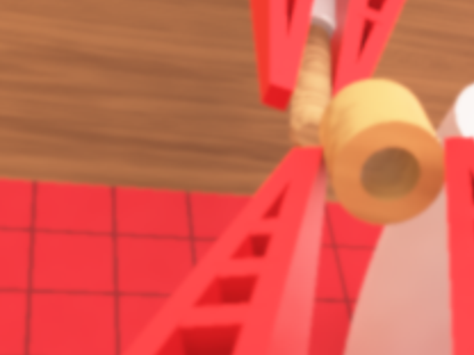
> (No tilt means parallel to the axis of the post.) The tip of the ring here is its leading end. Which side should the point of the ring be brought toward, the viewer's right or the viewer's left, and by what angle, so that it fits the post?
The viewer's right, 7°
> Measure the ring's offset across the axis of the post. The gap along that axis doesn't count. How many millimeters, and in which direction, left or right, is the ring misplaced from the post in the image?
9.7 mm, right
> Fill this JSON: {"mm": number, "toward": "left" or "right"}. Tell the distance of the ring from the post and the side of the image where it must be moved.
{"mm": 9.7, "toward": "left"}
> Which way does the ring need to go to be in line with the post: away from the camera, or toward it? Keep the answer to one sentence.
It needs to go away from the camera.
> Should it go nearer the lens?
No
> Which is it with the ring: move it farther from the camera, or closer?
Move it farther from the camera, 5.0 mm.
